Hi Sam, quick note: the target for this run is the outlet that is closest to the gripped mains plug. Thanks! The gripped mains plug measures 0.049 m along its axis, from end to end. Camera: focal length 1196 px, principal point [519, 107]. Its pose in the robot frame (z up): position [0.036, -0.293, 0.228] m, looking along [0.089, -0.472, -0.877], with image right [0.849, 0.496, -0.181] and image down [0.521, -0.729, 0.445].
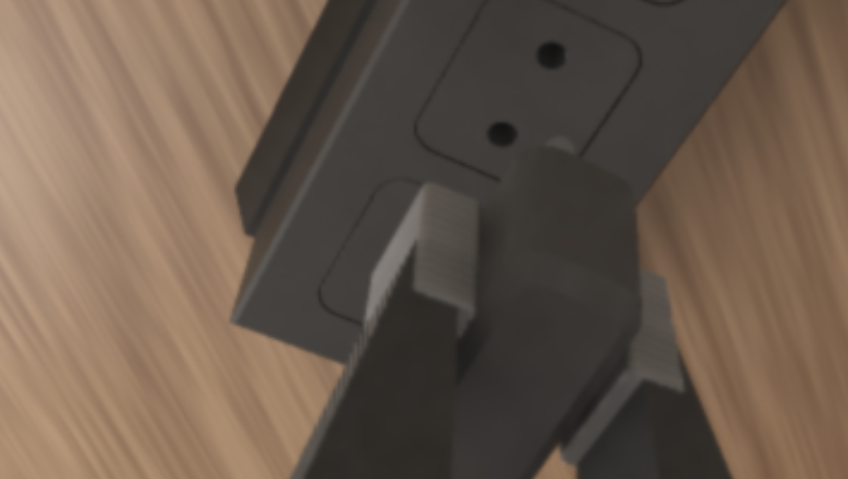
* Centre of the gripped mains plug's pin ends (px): [532, 192]
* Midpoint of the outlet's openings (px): [526, 95]
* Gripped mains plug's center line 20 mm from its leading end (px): [525, 263]
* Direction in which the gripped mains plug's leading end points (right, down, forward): [0.06, -0.45, 0.89]
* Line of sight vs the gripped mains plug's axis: 31°
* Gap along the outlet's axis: 28.7 mm
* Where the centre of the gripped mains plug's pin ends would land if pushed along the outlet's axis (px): [531, 98]
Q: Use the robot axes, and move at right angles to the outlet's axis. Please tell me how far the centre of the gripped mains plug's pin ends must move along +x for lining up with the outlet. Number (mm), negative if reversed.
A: -1.0
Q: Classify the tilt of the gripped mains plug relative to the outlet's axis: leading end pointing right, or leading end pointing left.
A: Right
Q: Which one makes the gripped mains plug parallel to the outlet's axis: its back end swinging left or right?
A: Right
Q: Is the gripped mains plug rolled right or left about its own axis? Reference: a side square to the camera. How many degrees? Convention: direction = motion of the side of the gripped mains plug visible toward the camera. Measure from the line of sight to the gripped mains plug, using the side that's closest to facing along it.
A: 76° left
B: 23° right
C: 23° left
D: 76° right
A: B
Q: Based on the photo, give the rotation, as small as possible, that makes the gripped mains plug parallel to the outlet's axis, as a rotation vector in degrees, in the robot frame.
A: [3, 5, -1]
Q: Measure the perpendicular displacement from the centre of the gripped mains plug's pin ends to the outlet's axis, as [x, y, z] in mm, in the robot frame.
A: [-1.0, 0.0, 0.2]
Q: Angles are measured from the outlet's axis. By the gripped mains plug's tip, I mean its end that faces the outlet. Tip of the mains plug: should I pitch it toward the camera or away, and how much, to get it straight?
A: Toward, 5°
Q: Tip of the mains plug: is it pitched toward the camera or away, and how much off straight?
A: Away, 5°
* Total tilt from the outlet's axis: 6°
